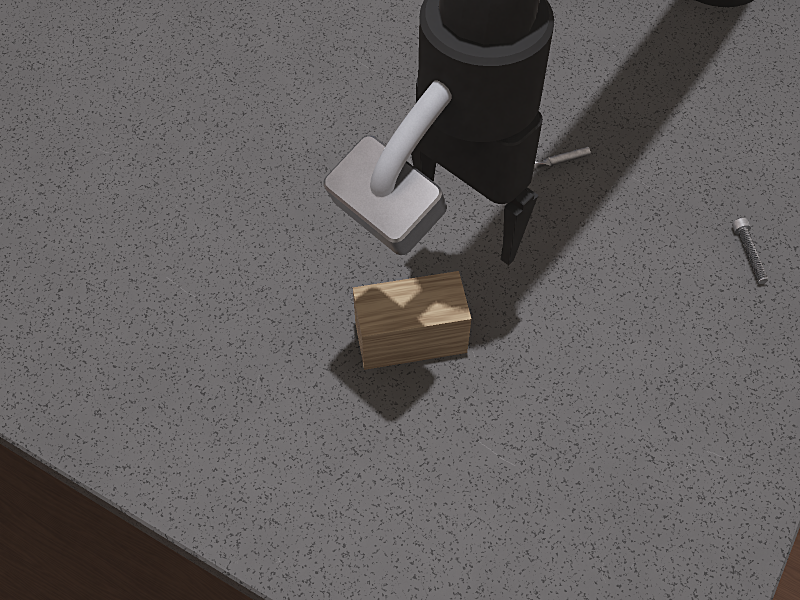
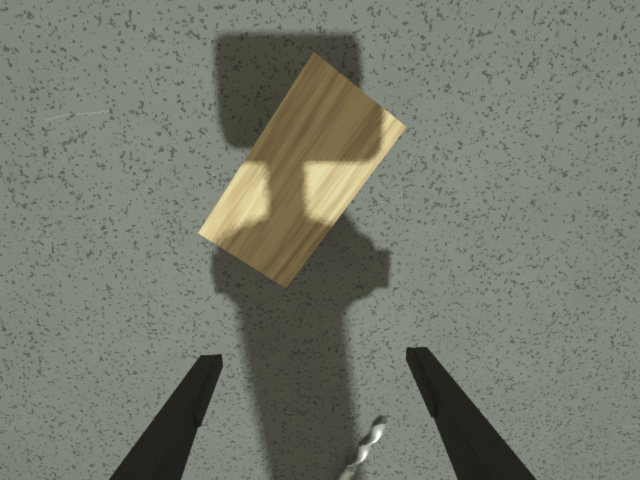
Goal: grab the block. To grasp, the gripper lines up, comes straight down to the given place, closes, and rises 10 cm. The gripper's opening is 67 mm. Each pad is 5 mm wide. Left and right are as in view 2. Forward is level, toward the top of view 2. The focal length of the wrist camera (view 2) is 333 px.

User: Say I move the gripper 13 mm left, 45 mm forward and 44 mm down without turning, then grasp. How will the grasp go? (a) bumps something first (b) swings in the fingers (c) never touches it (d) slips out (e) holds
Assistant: e

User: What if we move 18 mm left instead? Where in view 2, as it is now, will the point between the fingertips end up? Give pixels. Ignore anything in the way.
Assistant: (264, 357)

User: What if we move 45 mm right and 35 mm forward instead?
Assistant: (447, 266)
